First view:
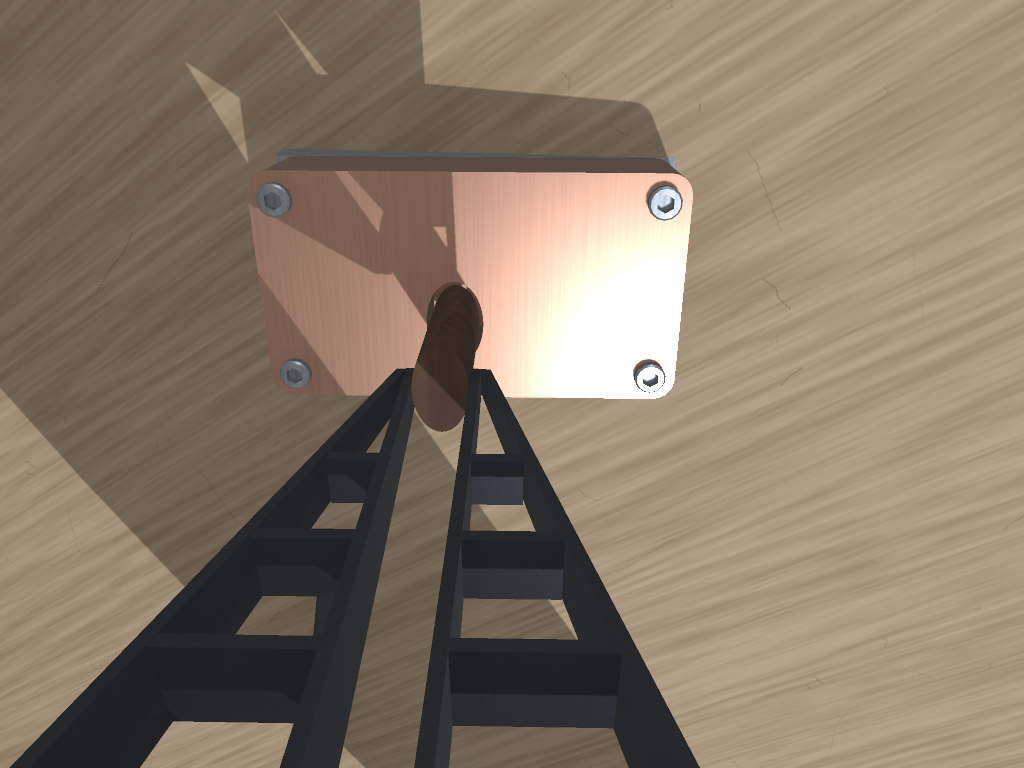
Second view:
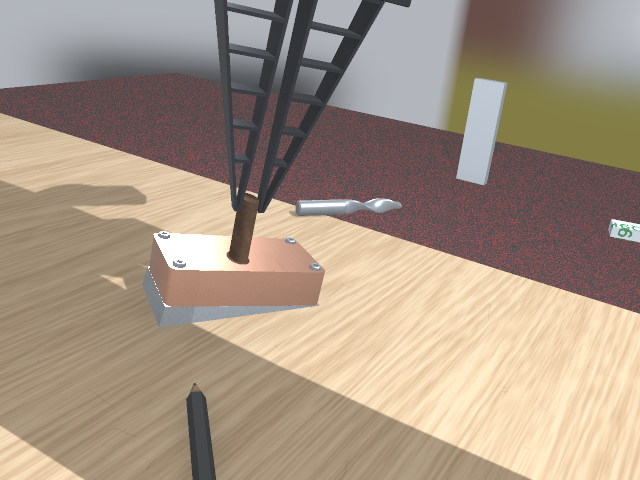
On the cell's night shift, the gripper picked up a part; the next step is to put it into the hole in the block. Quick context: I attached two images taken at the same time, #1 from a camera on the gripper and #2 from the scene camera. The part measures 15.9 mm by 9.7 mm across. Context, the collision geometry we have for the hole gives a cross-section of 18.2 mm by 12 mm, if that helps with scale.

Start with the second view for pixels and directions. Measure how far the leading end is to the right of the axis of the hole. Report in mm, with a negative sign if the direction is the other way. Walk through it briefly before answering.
Leading end at (238, 257), hole at (237, 257)
Gap along the axis ≈ 0.2 mm
Pushed straight in, it lands at (238, 257)
Its miss has a component of 0.3 px to the right
Scale that way ≈ 1.85 px/mm
Offset = 0.3 / 1.85 = 0.2 mm
Final answer: +0.2
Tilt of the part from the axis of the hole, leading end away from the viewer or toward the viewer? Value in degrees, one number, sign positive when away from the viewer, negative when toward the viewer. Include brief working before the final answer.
If it were straight, the part would be seen about 68° from end-on
It's seen about 68° from end-on
Its rear end leans 68 - 68 = 0°
Final answer: 0
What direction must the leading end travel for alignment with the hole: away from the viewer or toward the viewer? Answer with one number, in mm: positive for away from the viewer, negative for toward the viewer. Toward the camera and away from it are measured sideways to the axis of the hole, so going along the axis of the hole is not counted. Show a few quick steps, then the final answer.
The second view: leading end at (238, 257), hole at (237, 257)
The first view: leading end at (456, 321), hole at (454, 323)
Let g be the gap along the axis, d the offset away from the second view's camera, and s the offset to the right in the second view
s ≈ 0.1 mm
In the second view it looks 0.4 mm out along the axis: 0.93 g + 0.38 d = 0.4
In the first view it looks -0.5 mm out along the axis: 0.35 g - 0.93 d + 0.12 s = -0.5
Solving: g = 0.2 mm, d = 0.6 mm
Final answer: -0.6
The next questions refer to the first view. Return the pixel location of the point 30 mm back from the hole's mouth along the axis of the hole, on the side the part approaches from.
(440, 382)
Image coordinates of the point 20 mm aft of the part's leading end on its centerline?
(447, 357)
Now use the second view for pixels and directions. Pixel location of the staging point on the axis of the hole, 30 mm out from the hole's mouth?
(247, 205)
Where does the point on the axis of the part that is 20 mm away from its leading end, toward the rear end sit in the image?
(244, 222)
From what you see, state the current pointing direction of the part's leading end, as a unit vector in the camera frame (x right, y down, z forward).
[-0.21, 0.92, 0.33]
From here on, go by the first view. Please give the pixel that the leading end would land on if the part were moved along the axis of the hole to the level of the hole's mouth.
(456, 321)
